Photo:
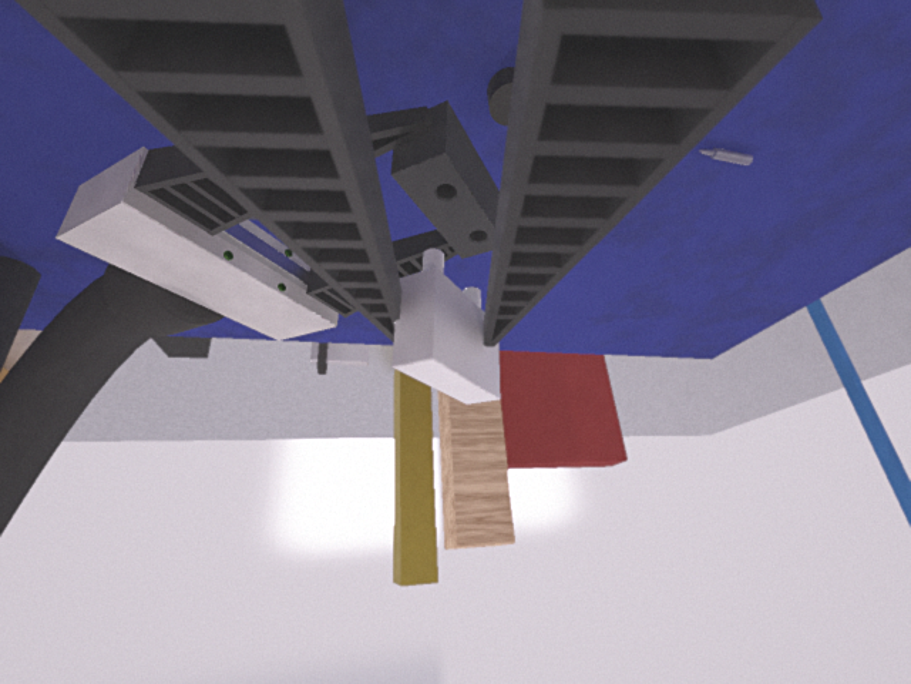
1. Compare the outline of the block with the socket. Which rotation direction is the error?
Counterclockwise

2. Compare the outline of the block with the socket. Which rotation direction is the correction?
Clockwise

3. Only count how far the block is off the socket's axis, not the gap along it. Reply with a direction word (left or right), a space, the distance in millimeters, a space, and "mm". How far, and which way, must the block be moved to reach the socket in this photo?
right 3 mm

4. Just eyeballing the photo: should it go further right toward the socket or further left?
It should go further right.

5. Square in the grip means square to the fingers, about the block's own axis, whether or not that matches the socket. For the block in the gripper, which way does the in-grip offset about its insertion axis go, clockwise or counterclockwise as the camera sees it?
counterclockwise
